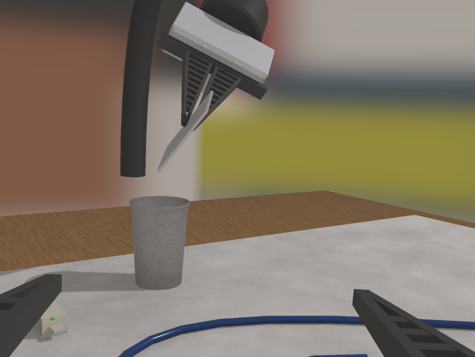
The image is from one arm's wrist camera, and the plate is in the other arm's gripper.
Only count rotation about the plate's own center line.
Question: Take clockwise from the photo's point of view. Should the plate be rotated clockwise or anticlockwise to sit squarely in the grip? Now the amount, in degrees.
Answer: Anticlockwise, 10.1°
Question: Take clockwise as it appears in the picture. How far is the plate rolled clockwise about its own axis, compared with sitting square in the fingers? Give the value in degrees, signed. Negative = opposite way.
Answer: 10.1
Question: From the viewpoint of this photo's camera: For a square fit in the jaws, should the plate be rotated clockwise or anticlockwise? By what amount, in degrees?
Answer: Anticlockwise, 10.1°
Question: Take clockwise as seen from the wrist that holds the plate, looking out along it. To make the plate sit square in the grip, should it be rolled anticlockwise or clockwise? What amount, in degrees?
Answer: Clockwise, 10.1°
